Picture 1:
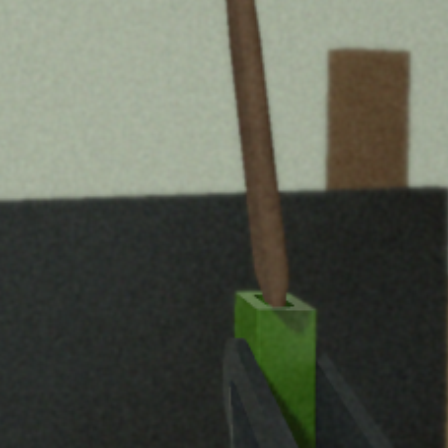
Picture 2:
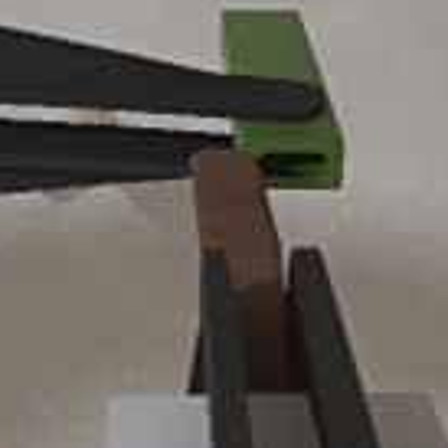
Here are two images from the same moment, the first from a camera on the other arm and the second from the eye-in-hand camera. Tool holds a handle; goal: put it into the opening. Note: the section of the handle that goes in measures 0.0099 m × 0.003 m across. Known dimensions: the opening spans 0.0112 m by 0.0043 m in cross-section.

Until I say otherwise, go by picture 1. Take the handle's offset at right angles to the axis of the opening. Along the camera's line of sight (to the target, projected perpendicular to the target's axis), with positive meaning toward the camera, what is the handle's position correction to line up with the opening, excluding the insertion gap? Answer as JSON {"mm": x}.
{"mm": -11.1}
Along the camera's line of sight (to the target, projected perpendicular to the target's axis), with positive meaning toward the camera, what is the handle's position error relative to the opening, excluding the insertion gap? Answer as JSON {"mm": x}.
{"mm": 11.1}
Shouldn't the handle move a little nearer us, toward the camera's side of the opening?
No
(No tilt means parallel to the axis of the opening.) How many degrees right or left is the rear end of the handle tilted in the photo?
7° left.
